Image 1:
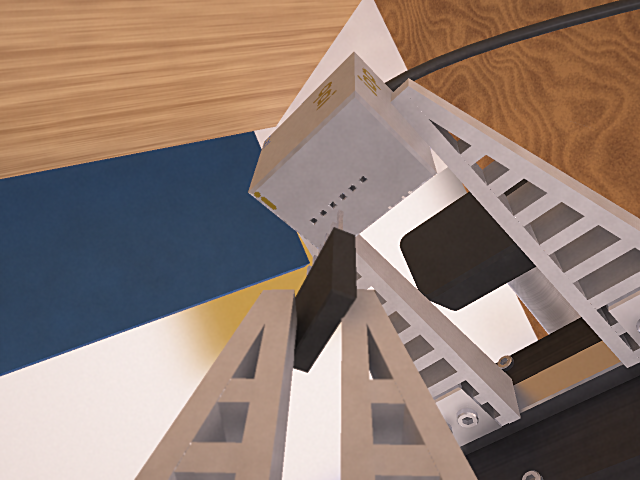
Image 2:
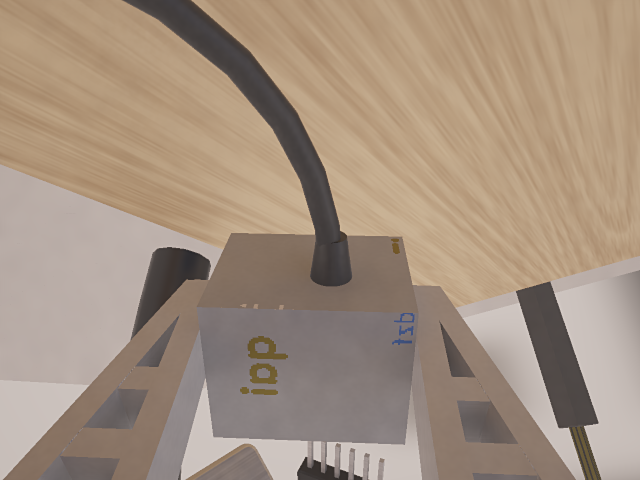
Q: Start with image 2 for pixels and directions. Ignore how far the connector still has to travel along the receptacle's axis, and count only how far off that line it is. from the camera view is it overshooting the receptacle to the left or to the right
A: to the right
